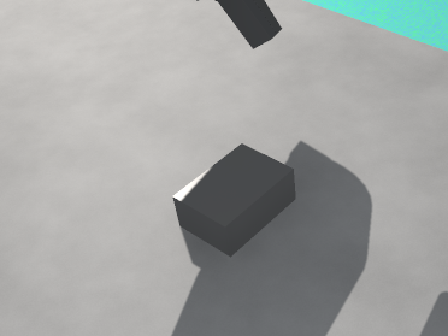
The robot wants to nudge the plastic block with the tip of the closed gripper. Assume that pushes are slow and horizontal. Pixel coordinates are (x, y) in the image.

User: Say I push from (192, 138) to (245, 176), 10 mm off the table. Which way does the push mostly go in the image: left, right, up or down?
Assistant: right

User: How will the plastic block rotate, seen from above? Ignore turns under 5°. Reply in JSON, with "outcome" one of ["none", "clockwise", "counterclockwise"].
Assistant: {"outcome": "clockwise"}
